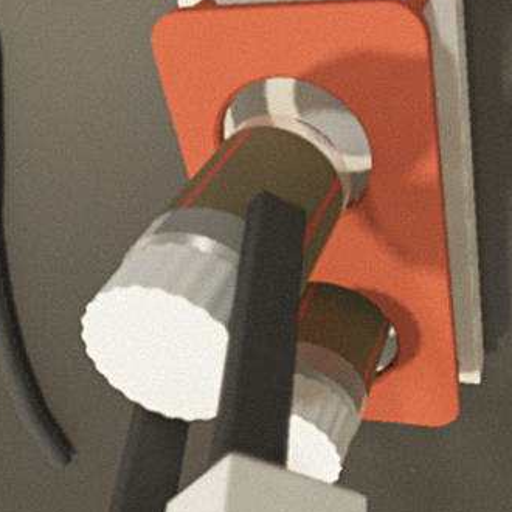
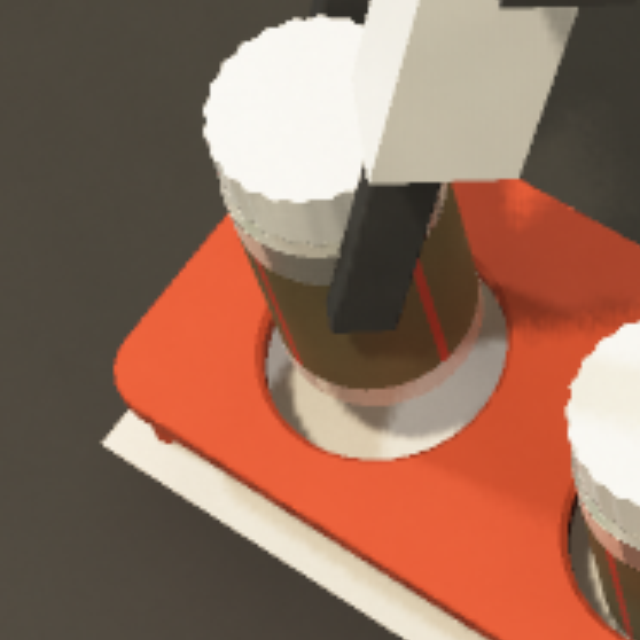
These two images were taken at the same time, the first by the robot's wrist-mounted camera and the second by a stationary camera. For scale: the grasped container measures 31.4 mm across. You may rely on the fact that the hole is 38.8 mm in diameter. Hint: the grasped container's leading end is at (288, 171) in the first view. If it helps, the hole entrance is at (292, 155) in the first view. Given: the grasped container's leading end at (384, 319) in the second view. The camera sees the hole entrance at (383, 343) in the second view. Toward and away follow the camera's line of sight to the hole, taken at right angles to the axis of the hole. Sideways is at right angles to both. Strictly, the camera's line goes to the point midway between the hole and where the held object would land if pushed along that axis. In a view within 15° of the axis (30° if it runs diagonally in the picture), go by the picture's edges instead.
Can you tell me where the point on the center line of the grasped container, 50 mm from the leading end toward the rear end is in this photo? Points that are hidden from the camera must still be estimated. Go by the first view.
(197, 307)
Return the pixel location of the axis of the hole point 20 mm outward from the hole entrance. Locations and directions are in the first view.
(262, 197)
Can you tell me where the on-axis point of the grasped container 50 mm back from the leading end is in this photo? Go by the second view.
(327, 155)
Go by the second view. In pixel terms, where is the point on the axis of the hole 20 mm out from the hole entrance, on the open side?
(361, 283)
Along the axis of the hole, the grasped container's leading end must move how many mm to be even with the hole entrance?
7.0 mm
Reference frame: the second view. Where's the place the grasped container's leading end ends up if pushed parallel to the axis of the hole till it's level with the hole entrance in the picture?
(391, 339)
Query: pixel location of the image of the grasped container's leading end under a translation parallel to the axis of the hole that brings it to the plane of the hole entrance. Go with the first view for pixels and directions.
(297, 157)
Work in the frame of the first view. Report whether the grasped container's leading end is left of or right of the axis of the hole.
Right
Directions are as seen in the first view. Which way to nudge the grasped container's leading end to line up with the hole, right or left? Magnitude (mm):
Left, 1.4 mm
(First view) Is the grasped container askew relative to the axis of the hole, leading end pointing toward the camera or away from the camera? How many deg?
0 deg
